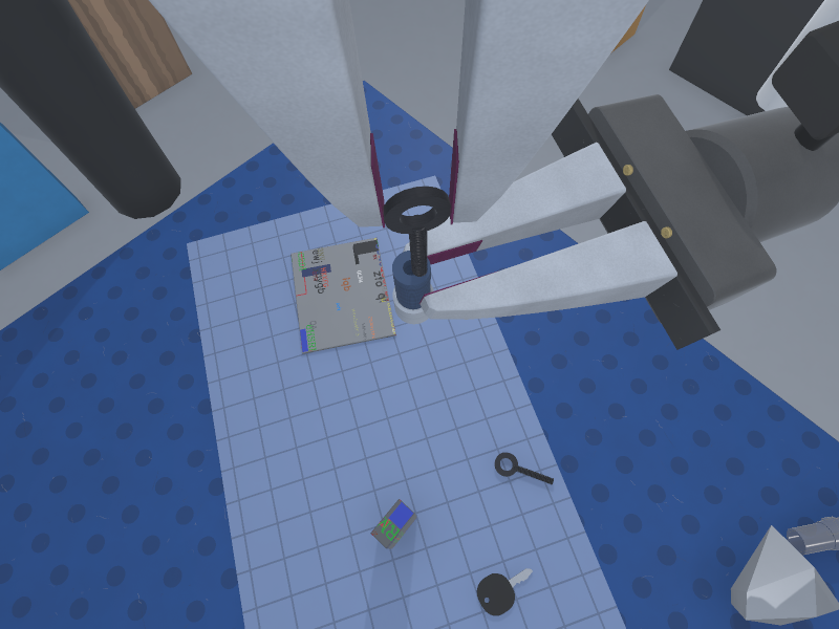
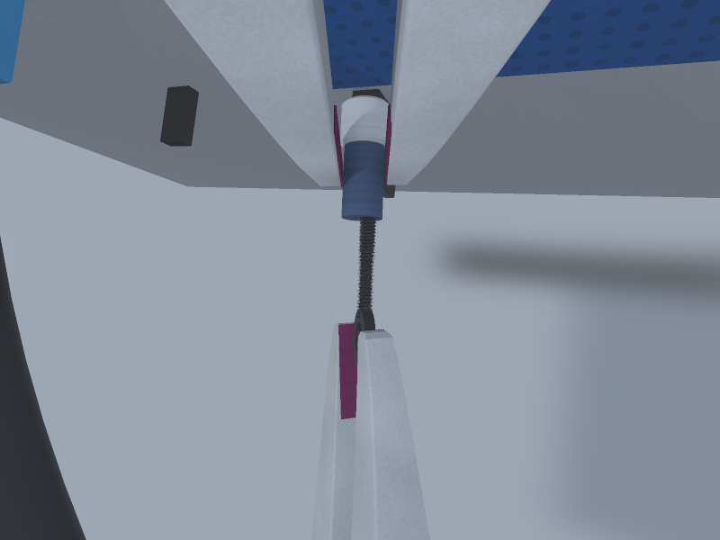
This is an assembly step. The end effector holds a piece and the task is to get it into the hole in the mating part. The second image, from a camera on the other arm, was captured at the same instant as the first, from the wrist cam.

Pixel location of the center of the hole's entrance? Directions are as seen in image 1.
x=411, y=267
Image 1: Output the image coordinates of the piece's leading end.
x=419, y=269
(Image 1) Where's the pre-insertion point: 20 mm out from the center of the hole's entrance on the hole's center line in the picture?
x=409, y=242
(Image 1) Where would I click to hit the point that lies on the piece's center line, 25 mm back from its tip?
x=418, y=237
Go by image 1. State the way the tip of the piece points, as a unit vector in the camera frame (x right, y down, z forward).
[0.02, 0.34, 0.94]
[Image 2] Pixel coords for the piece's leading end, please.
x=368, y=218
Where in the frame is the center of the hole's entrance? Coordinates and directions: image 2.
x=361, y=218
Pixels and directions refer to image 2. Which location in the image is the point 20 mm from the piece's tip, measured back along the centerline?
x=365, y=275
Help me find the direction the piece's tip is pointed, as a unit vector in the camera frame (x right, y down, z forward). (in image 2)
[0.04, -1.00, 0.03]
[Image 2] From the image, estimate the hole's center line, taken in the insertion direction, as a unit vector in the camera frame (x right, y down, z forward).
[0.04, -1.00, 0.03]
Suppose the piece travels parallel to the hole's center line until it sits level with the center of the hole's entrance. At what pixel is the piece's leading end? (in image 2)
x=368, y=217
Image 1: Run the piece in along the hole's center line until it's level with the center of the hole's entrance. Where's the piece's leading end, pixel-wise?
x=419, y=270
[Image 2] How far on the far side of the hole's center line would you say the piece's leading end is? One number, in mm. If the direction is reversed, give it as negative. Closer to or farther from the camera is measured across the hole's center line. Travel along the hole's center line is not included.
-2.4
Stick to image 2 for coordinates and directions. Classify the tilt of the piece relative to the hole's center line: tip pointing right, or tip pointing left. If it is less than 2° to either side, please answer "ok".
ok
